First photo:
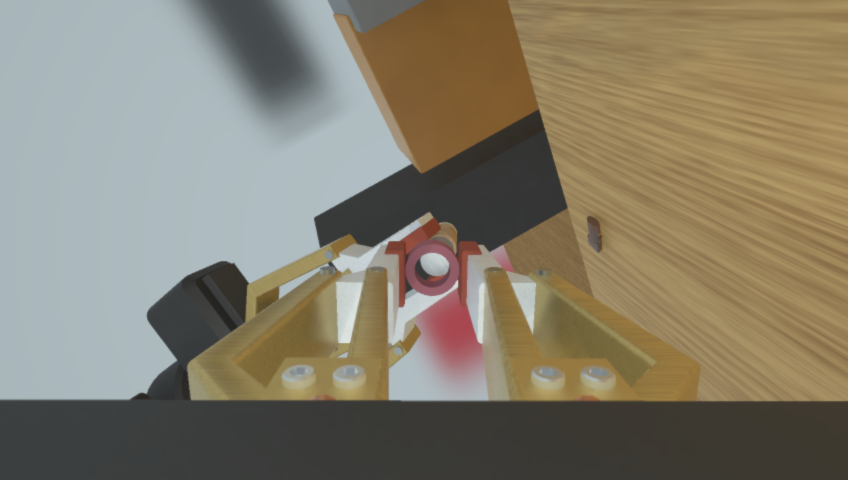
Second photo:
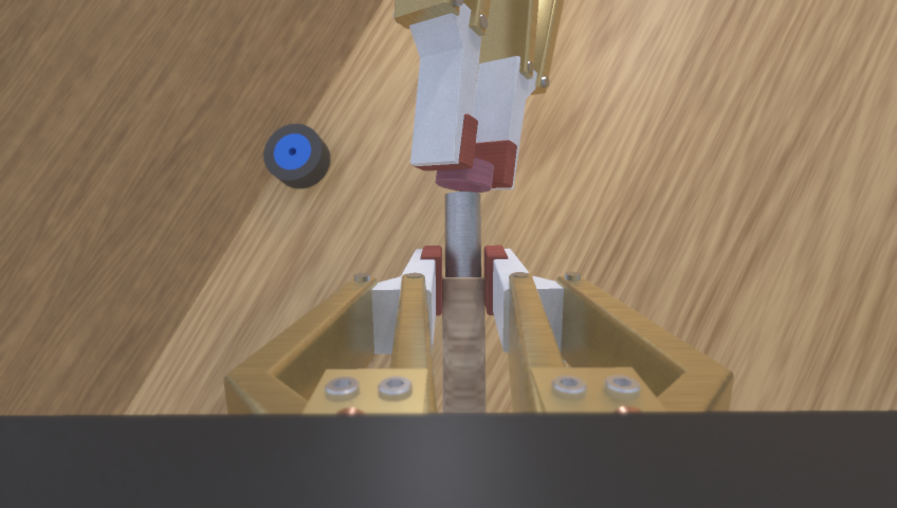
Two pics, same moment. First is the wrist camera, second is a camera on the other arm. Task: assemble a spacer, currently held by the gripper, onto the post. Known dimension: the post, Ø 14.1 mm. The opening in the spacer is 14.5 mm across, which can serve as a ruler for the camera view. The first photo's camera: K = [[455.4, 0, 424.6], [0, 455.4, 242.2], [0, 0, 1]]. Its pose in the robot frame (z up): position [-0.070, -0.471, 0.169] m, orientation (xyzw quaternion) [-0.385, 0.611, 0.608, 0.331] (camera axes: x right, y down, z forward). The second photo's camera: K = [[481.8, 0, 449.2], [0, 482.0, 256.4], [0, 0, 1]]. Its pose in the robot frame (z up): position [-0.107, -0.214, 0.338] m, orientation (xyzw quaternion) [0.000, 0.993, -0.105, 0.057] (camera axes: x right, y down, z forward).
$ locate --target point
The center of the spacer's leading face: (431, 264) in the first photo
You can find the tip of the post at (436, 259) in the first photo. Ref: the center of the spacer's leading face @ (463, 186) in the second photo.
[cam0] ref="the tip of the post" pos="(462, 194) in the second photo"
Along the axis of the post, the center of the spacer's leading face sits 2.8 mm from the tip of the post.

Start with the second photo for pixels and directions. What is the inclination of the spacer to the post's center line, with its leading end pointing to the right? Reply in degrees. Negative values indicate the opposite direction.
-7
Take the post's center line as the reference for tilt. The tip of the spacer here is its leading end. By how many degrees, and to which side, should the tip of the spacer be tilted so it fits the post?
7° to the right
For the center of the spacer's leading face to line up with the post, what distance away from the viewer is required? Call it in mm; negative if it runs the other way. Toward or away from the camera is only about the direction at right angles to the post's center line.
2.6
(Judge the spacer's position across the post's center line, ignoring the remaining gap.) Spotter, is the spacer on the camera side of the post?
Yes
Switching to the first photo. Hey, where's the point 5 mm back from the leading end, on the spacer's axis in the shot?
(432, 267)
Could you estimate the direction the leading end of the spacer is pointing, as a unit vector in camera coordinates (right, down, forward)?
[-0.01, -0.21, 0.98]
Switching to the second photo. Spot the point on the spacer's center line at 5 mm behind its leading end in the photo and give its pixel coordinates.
(464, 173)
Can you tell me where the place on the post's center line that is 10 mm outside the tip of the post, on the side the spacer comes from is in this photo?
(462, 169)
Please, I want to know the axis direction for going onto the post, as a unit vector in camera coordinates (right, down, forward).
[0.01, 1.00, -0.05]
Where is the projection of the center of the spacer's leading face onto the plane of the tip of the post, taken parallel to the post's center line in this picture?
(463, 193)
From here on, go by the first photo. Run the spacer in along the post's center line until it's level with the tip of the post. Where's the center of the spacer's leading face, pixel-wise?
(432, 263)
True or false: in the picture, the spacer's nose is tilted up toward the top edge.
True
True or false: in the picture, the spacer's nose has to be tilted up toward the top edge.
False
